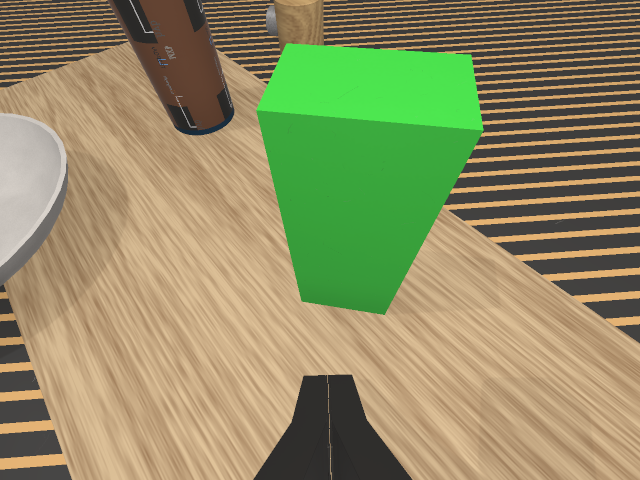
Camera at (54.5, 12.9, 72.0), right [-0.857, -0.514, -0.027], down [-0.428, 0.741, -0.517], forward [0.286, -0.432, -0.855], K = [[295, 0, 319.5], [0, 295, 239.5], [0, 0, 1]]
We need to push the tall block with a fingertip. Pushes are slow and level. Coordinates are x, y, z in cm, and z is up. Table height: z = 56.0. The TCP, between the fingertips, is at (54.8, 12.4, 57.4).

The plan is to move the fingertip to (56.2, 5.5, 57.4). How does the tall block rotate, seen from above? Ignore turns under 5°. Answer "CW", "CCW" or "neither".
CCW

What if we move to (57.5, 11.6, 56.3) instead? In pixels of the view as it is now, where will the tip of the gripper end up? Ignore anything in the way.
(290, 357)

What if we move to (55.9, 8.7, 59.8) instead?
(350, 301)
